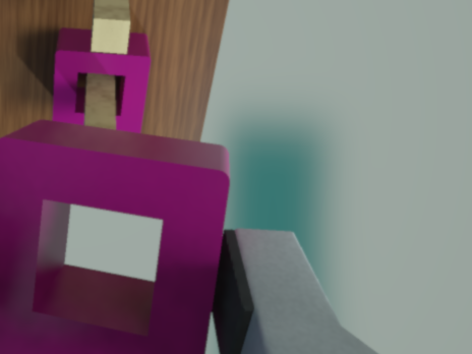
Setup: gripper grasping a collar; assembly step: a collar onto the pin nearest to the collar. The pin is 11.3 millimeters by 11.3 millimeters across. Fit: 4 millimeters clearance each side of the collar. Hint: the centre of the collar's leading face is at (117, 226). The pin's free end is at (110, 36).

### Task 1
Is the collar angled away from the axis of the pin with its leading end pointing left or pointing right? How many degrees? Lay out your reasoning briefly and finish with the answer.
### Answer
Leading end at (117, 226)
20 mm back along its center line: (97, 263)
If it were straight, that would be at (119, 308)
The difference has a component of 21.0 px left
At about 6.04 px/mm, that's 21.0 / 6.04 = 3.5 mm
Its tail end leans asin(3.5 / 20) = 10° that way, so its leading end points right
Answer: Right, 10 deg

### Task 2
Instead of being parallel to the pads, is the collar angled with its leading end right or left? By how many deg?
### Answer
Right, 12 deg

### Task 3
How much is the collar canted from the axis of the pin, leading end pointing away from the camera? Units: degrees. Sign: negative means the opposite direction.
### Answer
25

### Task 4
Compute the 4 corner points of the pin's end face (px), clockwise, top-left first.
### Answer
(93, 18), (130, 21), (126, 53), (91, 51)

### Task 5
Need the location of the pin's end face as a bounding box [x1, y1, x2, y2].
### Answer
[91, 18, 130, 53]

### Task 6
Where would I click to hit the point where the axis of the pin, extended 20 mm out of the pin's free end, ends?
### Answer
(110, 66)

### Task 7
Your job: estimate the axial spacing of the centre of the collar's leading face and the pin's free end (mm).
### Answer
86.6 mm

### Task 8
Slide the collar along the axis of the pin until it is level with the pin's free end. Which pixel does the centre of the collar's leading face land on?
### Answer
(113, 35)
